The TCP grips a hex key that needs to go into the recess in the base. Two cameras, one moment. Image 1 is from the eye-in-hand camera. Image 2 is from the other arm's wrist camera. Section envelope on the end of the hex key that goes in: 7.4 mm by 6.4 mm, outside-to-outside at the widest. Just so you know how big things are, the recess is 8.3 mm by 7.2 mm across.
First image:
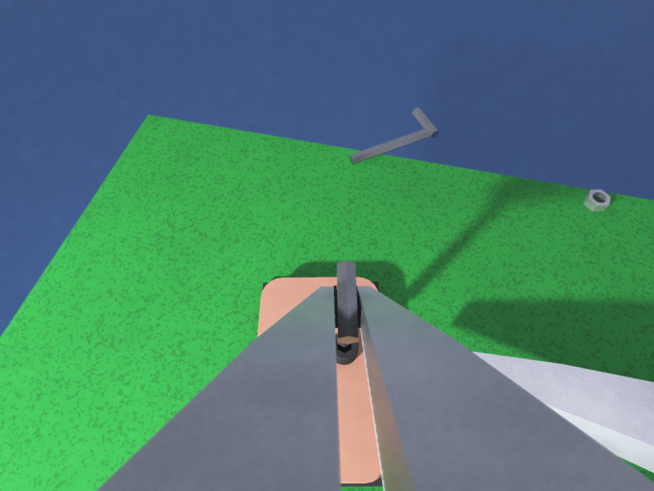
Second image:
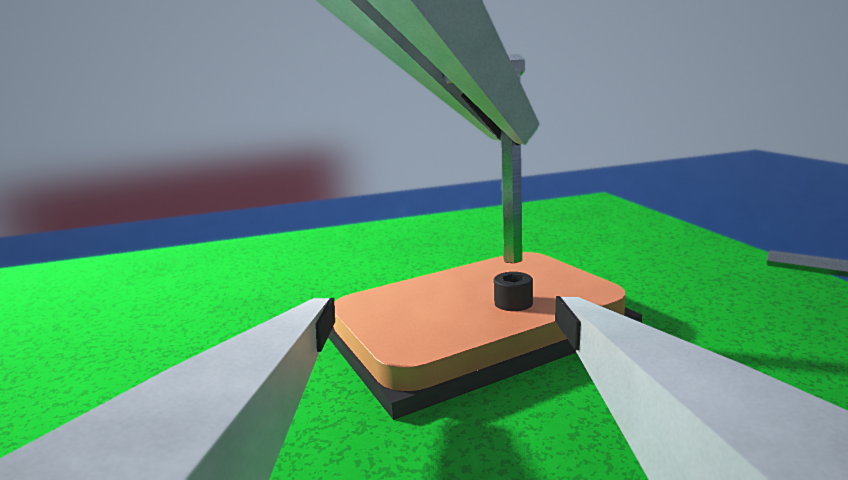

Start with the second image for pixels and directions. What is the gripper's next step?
It's lined up and straight, so push it straight in.
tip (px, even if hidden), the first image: (344, 340)
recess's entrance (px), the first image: (344, 344)
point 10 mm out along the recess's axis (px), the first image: (344, 338)
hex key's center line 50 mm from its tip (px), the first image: (345, 295)
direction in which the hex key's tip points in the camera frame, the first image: [0.02, 0.53, 0.85]
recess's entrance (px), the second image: (513, 278)
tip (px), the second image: (512, 260)
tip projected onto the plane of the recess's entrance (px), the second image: (513, 277)
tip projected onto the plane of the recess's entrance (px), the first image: (343, 344)
